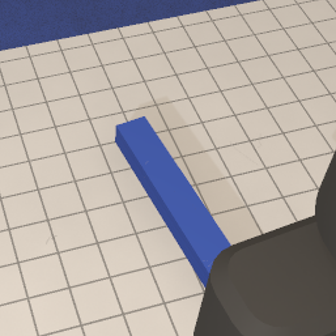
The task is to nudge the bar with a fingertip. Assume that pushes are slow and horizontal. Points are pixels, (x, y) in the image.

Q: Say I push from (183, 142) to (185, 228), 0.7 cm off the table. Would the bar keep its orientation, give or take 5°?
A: No
